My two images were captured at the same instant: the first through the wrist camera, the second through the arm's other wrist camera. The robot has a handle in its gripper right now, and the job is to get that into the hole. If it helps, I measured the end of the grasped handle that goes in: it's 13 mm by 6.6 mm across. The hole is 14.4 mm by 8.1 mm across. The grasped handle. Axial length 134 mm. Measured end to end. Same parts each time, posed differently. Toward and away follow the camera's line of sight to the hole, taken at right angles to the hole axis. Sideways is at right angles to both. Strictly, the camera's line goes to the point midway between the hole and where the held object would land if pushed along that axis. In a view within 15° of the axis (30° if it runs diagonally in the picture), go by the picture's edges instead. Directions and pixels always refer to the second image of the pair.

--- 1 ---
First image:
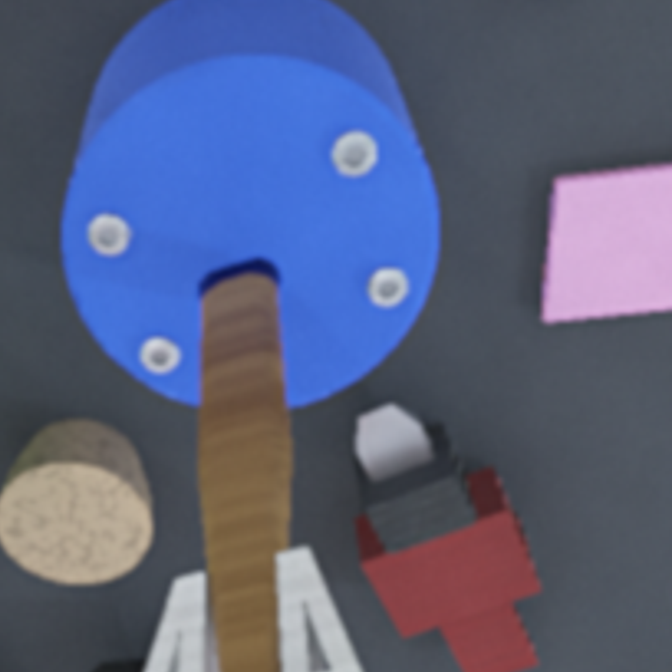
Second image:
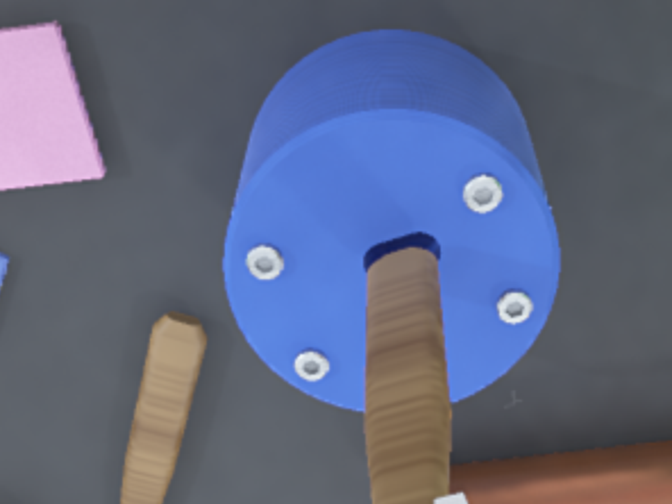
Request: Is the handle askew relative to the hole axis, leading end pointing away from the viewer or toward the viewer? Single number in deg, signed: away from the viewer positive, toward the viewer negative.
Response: 0
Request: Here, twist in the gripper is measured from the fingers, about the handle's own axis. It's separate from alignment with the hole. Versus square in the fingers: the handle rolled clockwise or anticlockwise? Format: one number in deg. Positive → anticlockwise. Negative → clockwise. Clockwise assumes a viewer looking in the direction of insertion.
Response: 0
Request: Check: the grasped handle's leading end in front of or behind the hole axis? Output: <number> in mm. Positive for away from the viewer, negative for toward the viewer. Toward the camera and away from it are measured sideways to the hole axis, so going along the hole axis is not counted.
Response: 0.0
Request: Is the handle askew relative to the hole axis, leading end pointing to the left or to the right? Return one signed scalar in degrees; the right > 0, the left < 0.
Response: 0

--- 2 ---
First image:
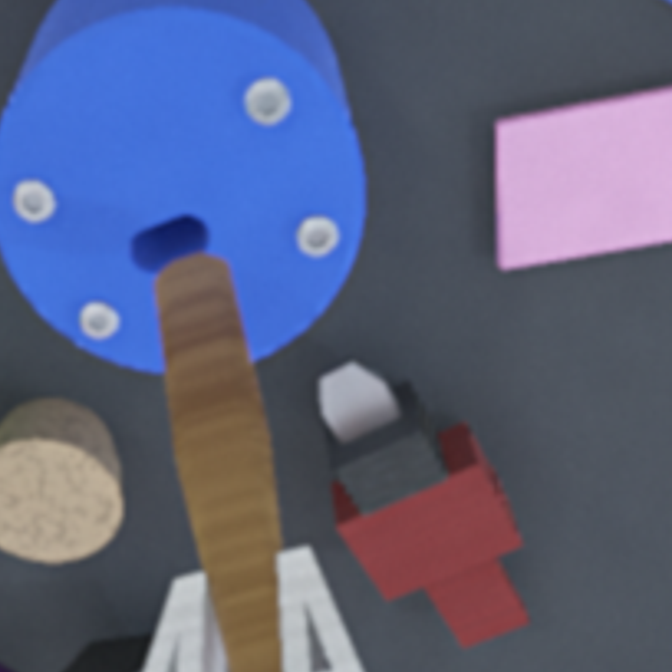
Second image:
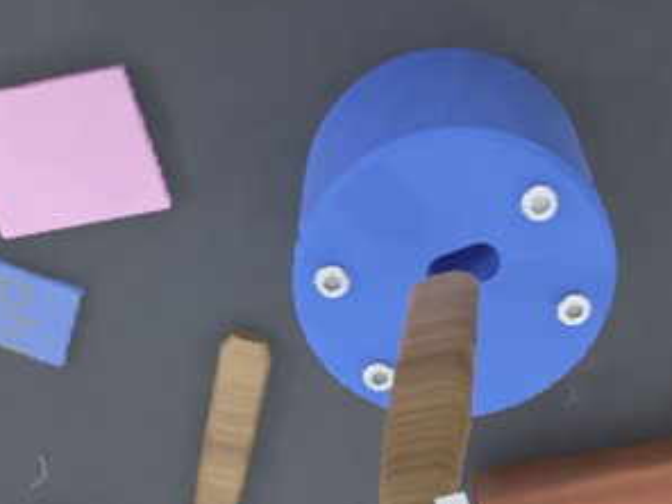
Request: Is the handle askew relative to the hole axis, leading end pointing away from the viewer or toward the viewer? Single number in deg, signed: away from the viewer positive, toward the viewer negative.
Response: 4
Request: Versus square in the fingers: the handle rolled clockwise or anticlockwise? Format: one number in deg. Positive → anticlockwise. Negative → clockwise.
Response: -2
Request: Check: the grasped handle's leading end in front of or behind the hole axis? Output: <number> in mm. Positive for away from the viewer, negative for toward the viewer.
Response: -1.3
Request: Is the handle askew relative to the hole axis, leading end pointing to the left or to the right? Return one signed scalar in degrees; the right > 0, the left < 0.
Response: 6

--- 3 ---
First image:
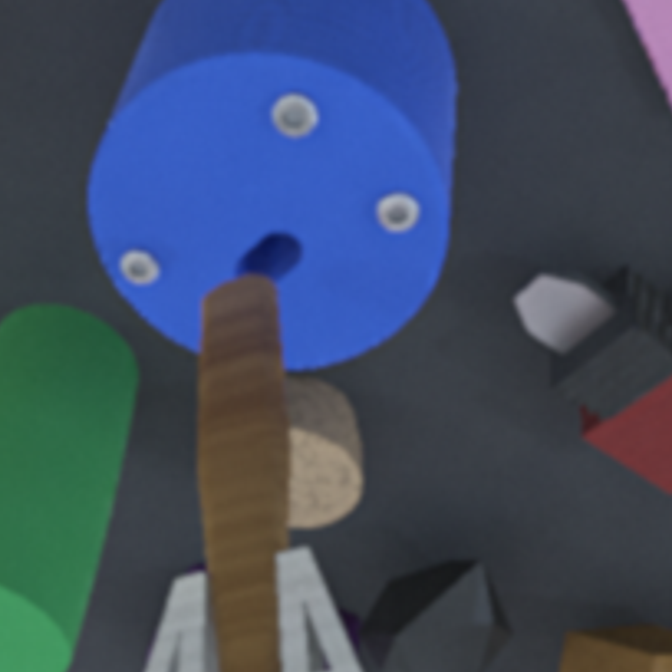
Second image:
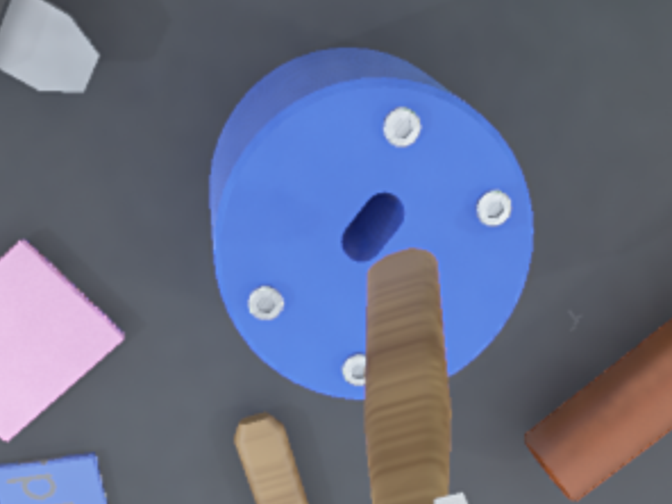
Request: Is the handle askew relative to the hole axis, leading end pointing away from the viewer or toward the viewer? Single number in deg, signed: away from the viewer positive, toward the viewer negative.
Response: -5
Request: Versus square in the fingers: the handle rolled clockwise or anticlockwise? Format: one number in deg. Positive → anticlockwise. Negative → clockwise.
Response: 0
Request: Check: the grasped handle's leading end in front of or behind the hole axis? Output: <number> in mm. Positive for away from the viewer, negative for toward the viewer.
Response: 4.2
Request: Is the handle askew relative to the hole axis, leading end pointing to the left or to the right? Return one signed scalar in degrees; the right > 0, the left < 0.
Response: 13

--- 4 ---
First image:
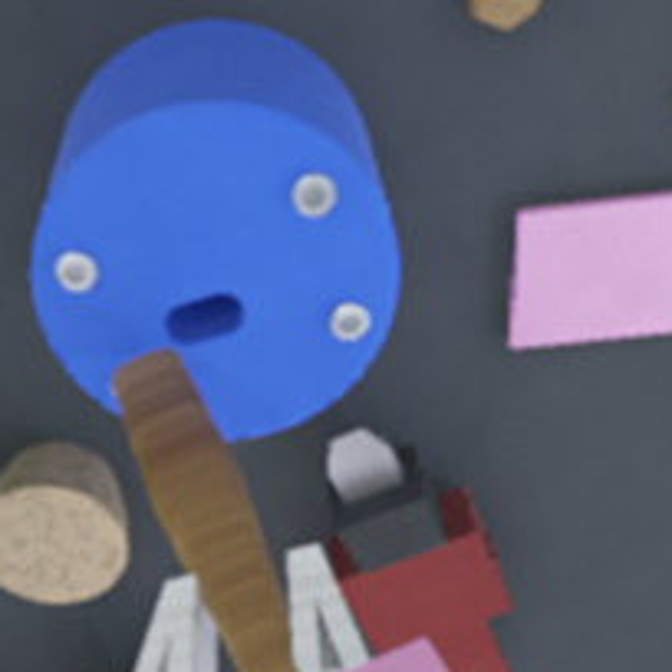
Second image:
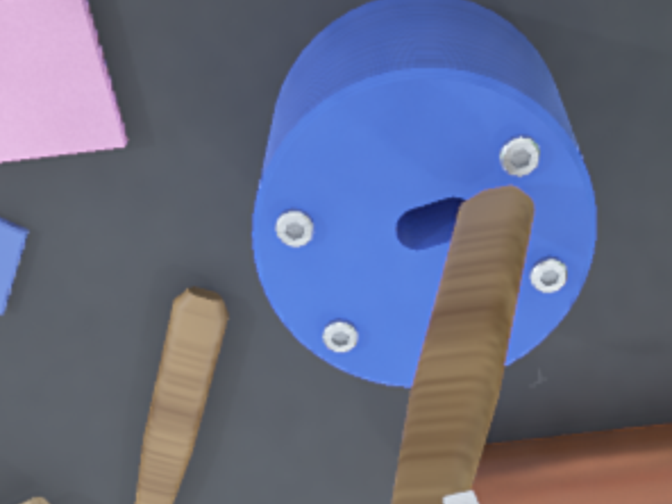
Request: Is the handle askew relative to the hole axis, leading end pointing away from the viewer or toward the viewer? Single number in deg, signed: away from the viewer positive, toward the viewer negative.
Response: -8
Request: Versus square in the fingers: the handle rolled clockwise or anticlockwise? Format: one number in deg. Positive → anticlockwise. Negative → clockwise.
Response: 1
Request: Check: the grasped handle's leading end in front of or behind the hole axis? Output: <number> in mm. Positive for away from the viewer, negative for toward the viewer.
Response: -4.5
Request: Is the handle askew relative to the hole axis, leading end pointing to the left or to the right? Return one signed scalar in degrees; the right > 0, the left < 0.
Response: 14

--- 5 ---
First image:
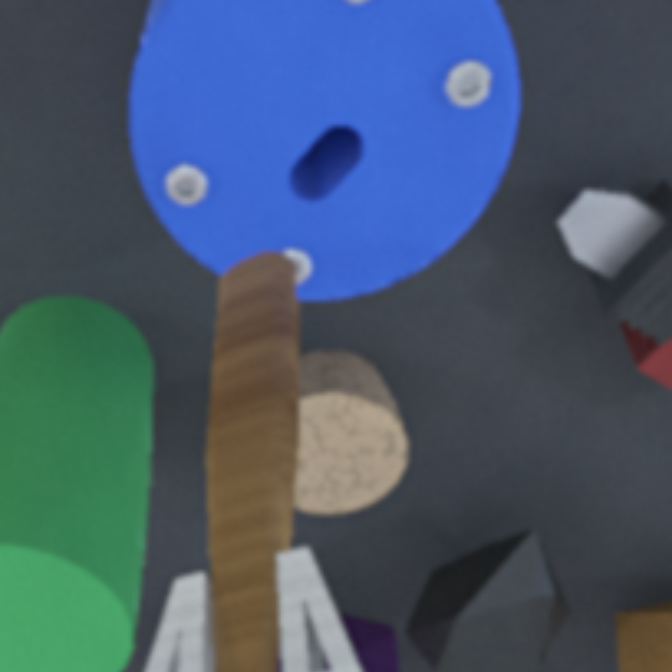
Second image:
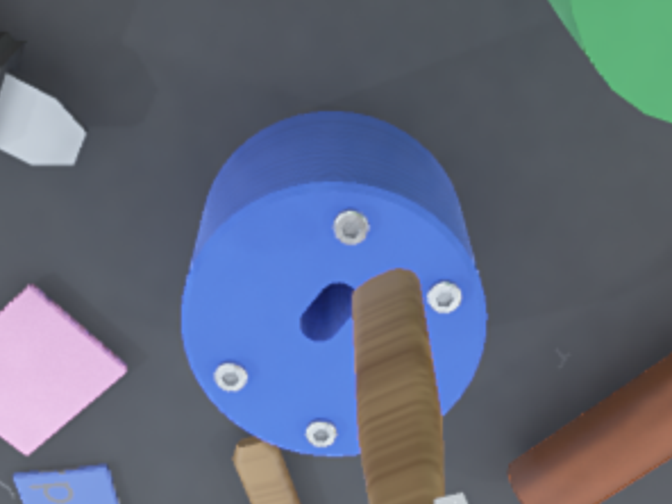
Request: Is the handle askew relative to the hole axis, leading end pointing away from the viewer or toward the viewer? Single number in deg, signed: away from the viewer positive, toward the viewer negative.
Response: 0
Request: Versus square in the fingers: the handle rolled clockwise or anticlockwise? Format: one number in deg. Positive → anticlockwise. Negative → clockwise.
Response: 6
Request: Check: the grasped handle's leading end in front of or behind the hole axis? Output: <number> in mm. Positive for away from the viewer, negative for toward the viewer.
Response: -11.5
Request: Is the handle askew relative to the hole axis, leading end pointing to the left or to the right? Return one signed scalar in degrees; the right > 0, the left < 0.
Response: 0
